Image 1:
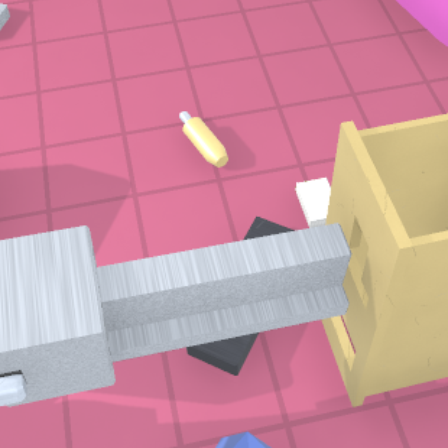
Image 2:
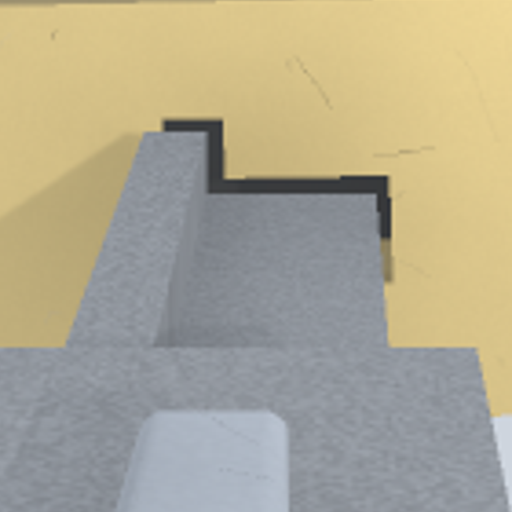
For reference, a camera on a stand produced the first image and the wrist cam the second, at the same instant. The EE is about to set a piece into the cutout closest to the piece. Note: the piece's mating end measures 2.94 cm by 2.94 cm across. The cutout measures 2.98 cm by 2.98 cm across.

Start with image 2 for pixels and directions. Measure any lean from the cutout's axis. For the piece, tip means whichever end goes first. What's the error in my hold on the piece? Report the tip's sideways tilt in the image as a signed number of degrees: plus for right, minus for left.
-2.2°
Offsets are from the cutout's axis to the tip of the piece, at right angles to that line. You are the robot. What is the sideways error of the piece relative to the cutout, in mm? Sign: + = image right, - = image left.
-1.7 mm
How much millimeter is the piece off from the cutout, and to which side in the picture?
1.7 mm to the left
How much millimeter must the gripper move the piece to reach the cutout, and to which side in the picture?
1.7 mm to the right
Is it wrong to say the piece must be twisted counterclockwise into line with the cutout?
No
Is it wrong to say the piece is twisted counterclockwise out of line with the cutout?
Yes
